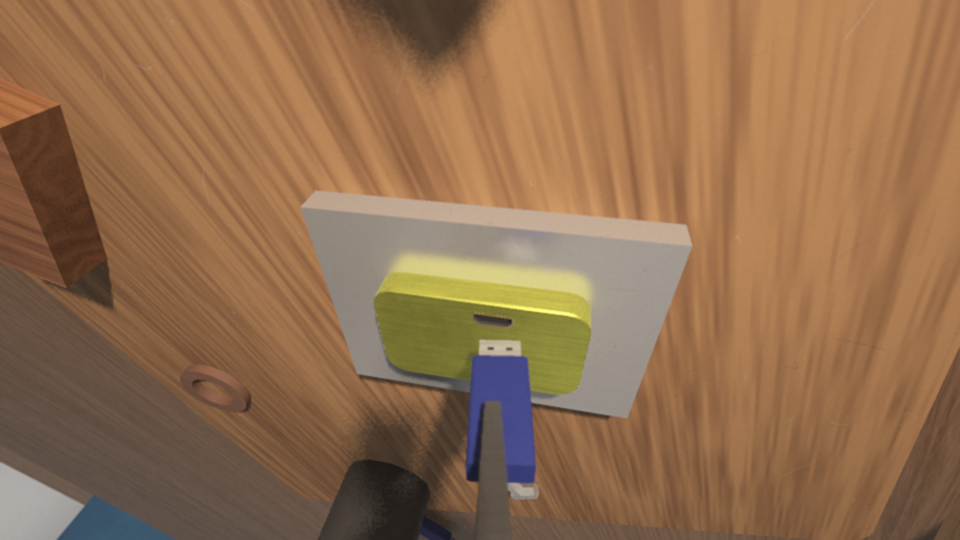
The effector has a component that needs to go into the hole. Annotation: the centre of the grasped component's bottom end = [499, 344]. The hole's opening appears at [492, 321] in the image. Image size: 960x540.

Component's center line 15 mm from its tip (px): [499, 377]
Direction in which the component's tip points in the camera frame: [0.03, -0.56, 0.83]
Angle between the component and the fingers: 7°
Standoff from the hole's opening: 12 mm
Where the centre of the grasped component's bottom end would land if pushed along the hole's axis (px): [505, 320]
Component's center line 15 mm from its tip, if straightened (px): [492, 380]
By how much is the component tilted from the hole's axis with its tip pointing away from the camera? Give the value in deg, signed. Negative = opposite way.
8
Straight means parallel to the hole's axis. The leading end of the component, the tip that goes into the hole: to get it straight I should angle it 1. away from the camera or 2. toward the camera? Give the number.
2
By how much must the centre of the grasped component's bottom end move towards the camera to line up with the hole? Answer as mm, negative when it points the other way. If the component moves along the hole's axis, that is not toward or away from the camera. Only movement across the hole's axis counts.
-2
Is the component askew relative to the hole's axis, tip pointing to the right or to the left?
Left
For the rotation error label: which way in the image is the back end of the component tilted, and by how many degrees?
Right, 8°
